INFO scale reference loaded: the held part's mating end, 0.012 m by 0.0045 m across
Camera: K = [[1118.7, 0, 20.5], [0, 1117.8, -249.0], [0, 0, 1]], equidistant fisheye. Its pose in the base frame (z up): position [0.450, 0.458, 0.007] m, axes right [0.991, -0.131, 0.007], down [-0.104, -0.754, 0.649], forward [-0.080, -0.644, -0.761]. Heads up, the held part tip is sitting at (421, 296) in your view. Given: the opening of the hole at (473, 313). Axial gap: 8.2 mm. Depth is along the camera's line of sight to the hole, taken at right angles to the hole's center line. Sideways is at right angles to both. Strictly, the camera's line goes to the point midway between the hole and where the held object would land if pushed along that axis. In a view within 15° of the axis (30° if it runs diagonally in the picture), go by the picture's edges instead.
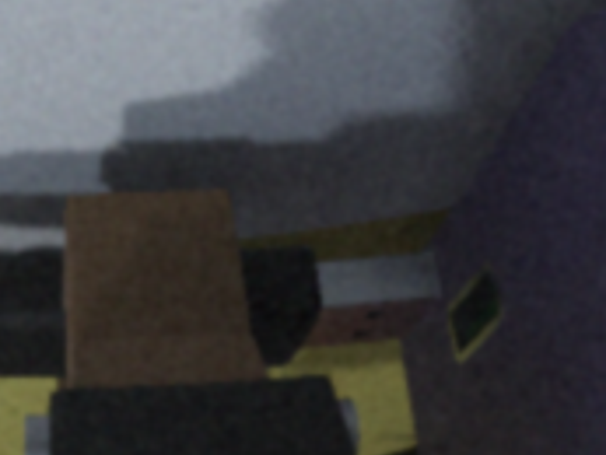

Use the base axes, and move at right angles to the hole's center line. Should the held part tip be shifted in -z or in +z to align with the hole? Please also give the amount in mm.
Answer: 0 mm
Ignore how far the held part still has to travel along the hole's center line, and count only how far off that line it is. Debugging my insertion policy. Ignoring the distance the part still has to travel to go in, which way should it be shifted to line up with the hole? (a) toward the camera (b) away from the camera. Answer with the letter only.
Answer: b
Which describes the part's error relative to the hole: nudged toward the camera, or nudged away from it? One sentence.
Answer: It's nudged toward the camera.
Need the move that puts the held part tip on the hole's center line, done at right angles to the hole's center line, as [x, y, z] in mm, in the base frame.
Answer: [-1.0, -7.4, -0.1]
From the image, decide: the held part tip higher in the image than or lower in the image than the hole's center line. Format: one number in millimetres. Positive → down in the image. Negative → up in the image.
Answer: -2
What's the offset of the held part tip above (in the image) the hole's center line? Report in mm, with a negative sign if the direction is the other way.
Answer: 2
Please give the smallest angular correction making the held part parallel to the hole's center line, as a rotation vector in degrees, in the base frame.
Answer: [0, 0, 0]
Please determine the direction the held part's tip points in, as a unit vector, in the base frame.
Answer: [0.99, -0.13, 0.01]
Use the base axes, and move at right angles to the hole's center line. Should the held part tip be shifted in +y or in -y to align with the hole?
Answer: -y
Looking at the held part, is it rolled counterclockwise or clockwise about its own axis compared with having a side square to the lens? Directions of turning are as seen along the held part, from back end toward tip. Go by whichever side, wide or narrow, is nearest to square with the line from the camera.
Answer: counterclockwise
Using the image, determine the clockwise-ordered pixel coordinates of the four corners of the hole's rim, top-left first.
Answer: (489, 267), (500, 313), (458, 356), (449, 313)
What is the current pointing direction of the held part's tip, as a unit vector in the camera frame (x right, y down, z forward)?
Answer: [1.00, 0.00, 0.00]
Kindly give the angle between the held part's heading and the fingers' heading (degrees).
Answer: 90.0
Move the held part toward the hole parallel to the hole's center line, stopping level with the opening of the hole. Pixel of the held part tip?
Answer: (499, 286)
